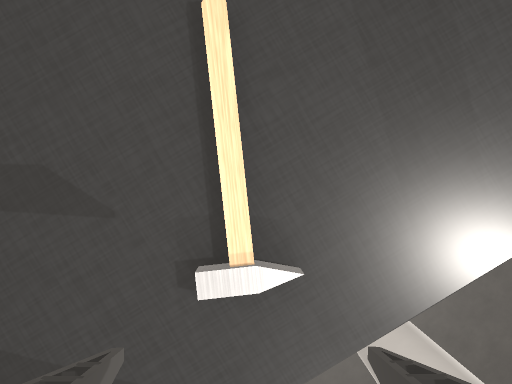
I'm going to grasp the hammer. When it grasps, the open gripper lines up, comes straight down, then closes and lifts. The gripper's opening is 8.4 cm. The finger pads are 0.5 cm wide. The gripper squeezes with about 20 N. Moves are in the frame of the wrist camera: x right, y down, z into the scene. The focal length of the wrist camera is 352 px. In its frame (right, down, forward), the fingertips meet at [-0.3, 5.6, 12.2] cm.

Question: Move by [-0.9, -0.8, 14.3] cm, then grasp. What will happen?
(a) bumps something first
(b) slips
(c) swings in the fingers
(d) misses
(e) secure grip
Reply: e
